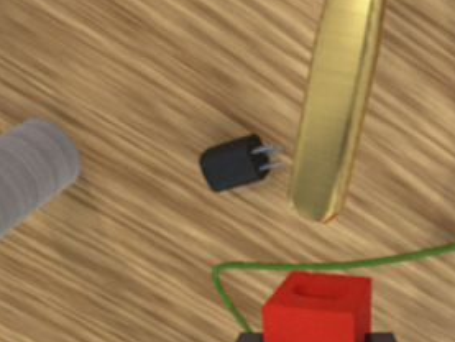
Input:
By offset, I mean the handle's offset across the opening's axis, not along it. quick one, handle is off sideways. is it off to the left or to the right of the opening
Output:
to the left
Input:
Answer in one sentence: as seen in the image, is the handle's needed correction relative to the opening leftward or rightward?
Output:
Its needed correction is rightward.
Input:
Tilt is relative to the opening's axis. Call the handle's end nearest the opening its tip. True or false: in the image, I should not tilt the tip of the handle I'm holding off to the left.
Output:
True
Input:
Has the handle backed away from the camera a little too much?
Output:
No
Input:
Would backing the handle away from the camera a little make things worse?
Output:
No
